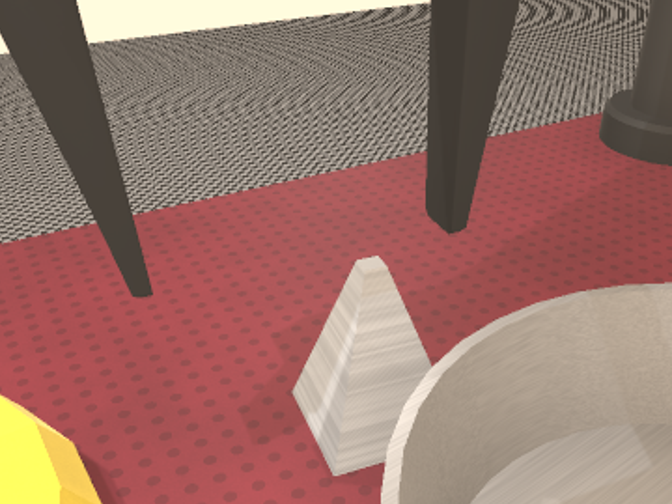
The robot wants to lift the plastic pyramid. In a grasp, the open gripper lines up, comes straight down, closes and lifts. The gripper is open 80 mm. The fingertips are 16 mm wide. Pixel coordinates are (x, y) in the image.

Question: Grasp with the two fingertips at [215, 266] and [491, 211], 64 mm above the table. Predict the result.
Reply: The fingers miss it, and close on air.
